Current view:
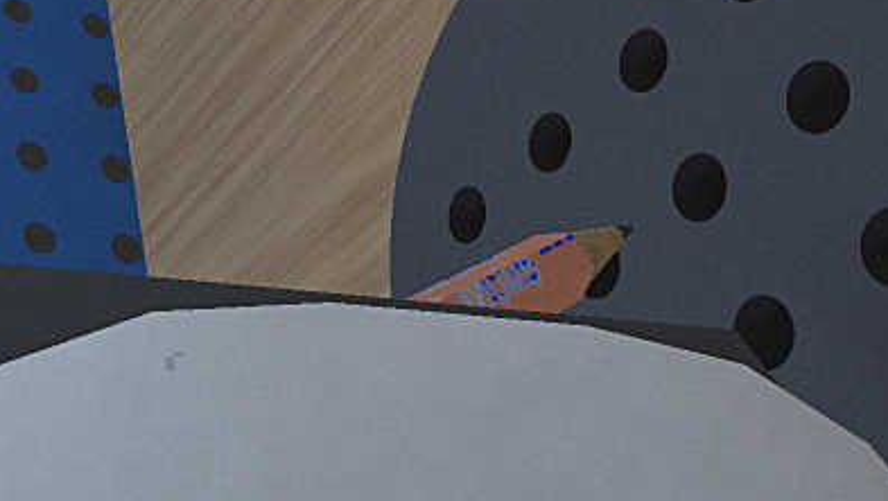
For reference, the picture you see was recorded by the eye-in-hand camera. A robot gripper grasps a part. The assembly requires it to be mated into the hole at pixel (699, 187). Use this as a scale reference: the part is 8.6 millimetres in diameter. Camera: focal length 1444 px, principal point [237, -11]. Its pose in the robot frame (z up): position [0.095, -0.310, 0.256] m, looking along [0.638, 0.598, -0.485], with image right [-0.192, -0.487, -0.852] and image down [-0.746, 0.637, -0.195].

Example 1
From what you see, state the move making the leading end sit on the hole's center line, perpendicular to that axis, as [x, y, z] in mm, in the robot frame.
[10.0, 1.5, 0.0]
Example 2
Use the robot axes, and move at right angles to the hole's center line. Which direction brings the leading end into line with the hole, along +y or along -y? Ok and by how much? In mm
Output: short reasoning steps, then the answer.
Move toward the bottom of the picture ≈ -6.6 mm, along [-0.76, 0.65, 0.00]
Move to the far side ≈ 7.6 mm, along [0.65, 0.76, 0.00]
y: -6.6 × 0.65 + 7.6 × 0.76 = 1.5 mm
So: 1.5 mm +y
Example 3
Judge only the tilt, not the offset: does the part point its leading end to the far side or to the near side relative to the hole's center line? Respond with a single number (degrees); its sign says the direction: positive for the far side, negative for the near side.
+20
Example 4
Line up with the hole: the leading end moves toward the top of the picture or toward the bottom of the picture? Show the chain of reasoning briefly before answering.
Leading end at [629, 228], hole at [699, 187]
Gap along the axis ≈ 19.3 mm
Pushed straight in, it lands at [737, 245]
Its miss has a component of 50.8 px toward the bottom of the picture
Scale that way ≈ 7.64 px/mm
Offset = 50.8 / 7.64 = 6.6 mm
So: Up
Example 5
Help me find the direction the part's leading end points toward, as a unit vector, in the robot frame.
[0.44, 0.06, -0.89]
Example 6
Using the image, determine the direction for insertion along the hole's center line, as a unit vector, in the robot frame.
[0.00, 0.00, -1.00]
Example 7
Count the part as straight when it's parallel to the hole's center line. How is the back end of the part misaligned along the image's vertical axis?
Tilted down
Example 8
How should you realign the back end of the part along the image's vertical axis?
Tilt it up
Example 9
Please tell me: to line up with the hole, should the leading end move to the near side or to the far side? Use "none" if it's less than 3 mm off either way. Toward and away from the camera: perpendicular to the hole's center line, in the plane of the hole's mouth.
Far side
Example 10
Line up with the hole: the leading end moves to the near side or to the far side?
Far side
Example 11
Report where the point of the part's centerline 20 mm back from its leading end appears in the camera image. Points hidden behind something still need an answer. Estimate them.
[550, 271]
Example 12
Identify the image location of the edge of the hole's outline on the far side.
[672, 183]
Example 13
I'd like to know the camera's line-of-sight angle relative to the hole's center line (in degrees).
42
